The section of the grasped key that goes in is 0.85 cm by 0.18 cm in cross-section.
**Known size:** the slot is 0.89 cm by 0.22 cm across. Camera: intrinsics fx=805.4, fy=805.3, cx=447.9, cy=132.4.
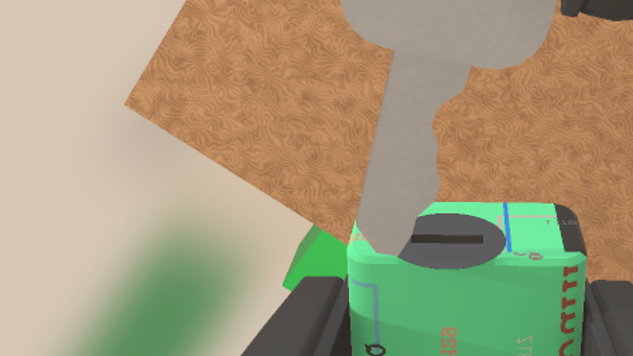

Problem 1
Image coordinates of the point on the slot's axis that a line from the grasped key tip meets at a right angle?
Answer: x=447, y=231
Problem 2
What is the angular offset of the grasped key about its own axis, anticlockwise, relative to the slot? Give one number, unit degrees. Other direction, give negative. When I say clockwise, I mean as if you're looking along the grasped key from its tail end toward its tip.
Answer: 8
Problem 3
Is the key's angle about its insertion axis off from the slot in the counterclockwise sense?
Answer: Yes.
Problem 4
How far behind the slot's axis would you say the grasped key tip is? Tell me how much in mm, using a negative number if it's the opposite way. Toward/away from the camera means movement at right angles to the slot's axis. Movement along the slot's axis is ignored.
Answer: -4.7
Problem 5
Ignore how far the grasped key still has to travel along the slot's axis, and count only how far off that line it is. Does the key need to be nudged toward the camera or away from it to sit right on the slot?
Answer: Away from it
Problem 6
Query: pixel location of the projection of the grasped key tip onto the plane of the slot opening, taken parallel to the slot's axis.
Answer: x=387, y=259
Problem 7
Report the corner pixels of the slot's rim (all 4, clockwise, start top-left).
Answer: x=411, y=234, x=483, y=235, x=483, y=244, x=410, y=243
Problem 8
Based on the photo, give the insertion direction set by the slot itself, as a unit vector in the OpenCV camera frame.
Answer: [0.00, 0.94, 0.35]
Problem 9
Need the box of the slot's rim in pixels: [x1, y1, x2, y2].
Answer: [410, 234, 483, 244]
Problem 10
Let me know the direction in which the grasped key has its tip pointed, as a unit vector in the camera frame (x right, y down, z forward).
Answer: [-0.23, 0.92, 0.31]
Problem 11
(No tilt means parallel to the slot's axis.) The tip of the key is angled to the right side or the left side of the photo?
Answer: It is angled to the left side.
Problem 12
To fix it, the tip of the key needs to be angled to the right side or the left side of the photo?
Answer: It needs to be angled to the right side.
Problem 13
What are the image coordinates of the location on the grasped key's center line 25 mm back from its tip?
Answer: x=435, y=46
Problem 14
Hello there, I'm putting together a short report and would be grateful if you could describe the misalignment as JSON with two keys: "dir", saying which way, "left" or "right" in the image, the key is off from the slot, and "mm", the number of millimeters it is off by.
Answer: {"dir": "left", "mm": 7.2}
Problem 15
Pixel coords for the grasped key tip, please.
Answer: x=386, y=250
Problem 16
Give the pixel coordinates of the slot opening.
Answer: x=447, y=239
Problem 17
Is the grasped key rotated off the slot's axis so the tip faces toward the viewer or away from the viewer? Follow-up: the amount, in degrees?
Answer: Toward, 1°
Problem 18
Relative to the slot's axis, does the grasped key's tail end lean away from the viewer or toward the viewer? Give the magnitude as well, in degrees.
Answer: Away, 1°
